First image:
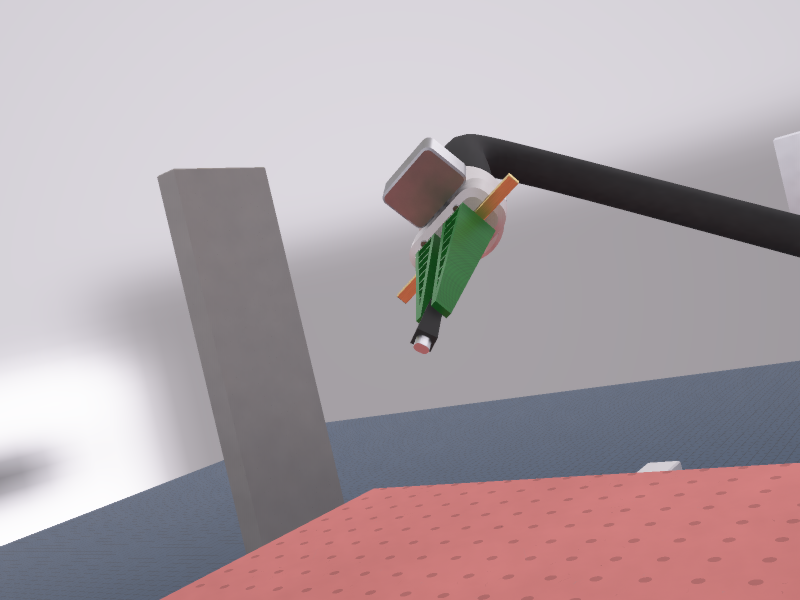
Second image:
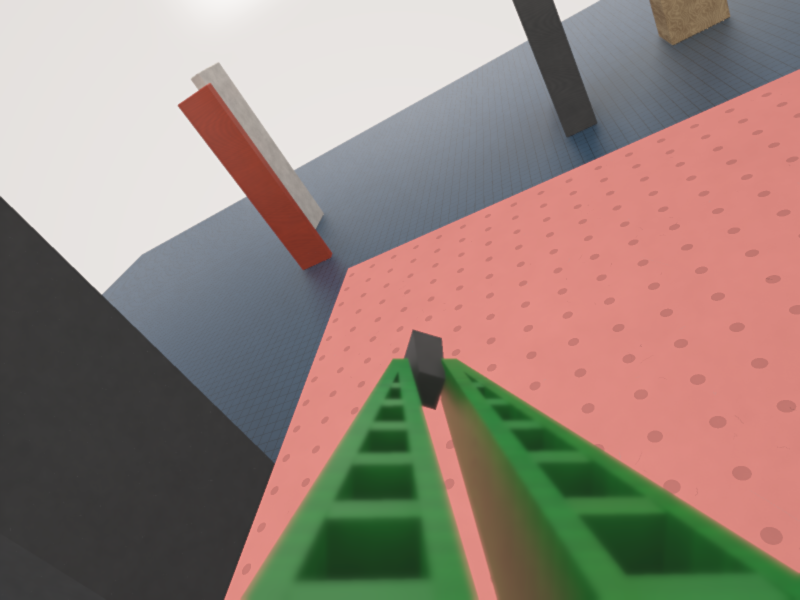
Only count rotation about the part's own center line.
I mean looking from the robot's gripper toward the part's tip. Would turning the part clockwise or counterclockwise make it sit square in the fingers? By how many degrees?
Counterclockwise, 16°
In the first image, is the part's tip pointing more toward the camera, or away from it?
Toward
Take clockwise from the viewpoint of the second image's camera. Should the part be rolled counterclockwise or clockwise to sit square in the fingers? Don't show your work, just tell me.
Counterclockwise
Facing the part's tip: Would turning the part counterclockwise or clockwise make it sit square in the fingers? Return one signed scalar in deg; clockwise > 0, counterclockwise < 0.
16
